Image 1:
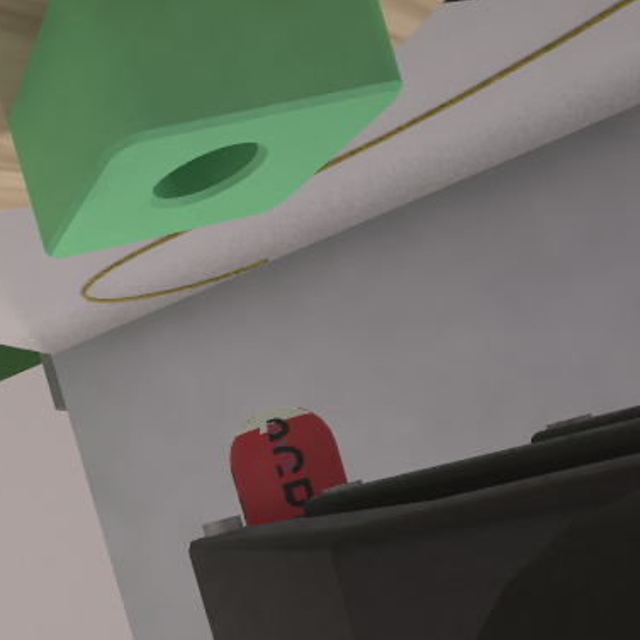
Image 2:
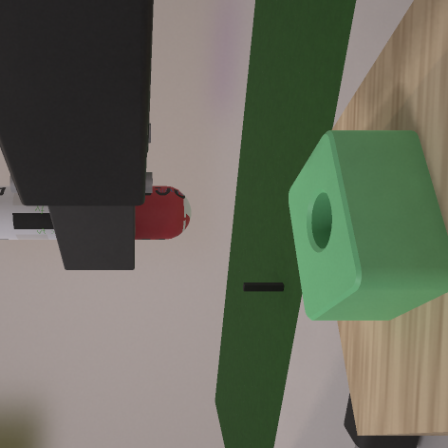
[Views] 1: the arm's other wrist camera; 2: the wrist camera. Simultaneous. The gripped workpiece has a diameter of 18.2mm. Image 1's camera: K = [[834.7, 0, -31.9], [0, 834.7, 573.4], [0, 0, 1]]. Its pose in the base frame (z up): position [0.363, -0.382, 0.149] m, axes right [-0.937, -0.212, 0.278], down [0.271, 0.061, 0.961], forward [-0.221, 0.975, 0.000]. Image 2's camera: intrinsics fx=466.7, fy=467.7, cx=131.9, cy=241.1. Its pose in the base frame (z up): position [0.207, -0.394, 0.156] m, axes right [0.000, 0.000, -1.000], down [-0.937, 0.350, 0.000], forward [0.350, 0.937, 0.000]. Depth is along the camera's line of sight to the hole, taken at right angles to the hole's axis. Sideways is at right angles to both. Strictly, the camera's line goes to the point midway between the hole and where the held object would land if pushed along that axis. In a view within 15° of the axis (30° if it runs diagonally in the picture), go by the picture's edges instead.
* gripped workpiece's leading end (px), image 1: (268, 409)
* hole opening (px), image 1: (206, 177)
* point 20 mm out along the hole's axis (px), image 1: (237, 283)
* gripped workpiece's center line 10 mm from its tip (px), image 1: (284, 463)
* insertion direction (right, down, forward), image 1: [-0.28, -0.96, 0.00]
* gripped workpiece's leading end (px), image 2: (190, 212)
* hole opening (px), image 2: (318, 220)
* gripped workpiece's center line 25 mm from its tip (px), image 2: (116, 212)
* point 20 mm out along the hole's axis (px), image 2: (259, 220)
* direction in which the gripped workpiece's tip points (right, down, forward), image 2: [1.00, 0.00, 0.00]
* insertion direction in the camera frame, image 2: [1.00, 0.00, 0.00]
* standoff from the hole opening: 43.7 mm
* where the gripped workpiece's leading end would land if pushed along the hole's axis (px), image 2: (319, 212)
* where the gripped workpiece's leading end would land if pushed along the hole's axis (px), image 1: (200, 174)
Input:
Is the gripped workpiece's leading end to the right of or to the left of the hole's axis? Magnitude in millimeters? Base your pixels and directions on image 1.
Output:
left, 0.8 mm
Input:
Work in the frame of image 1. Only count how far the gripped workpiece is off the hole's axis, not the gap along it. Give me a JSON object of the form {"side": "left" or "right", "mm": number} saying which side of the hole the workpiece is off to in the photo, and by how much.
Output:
{"side": "left", "mm": 0.8}
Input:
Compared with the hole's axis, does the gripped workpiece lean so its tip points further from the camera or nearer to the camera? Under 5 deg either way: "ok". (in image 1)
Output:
ok
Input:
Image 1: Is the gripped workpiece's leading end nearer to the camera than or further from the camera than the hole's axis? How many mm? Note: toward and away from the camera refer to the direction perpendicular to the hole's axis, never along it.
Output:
nearer, 2.6 mm
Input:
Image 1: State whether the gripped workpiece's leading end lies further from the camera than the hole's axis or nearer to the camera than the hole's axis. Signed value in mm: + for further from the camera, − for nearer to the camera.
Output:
-2.6
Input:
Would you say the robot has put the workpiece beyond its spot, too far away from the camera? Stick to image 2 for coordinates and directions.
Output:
No
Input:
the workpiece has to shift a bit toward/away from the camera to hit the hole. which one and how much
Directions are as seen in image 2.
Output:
away, 0.7 mm
